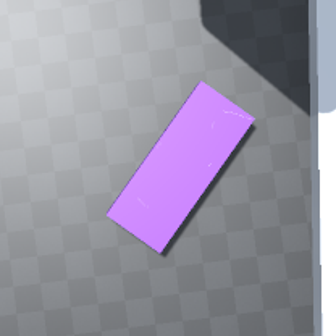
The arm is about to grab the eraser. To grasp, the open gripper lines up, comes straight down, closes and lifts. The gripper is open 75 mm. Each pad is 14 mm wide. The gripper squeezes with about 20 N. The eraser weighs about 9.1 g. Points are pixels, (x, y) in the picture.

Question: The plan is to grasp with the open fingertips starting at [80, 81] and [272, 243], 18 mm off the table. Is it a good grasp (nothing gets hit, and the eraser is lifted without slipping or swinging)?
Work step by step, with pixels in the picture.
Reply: Way in: clear.
Between the pads: nothing. They close 7 mm short of it.
Answer: No.
